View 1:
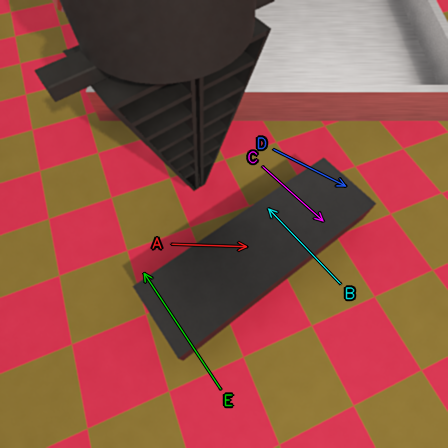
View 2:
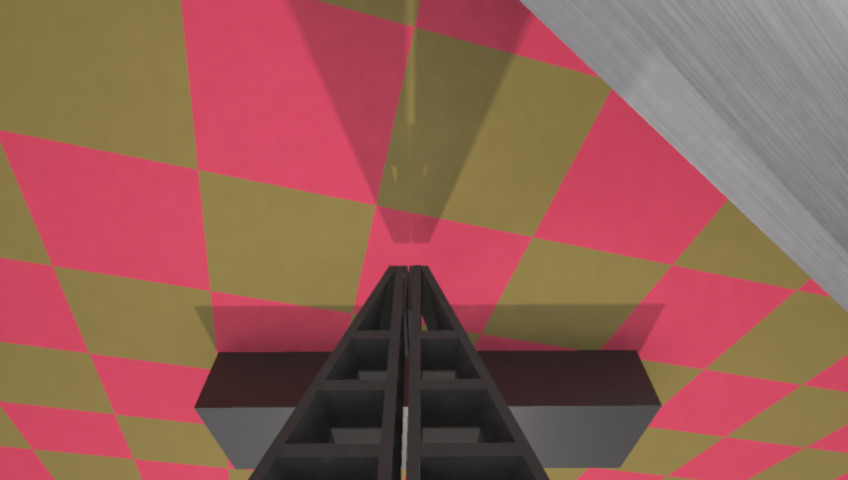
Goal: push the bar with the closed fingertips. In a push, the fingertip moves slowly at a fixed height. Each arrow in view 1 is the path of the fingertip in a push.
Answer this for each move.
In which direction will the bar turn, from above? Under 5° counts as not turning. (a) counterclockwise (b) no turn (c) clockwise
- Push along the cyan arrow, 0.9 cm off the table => a
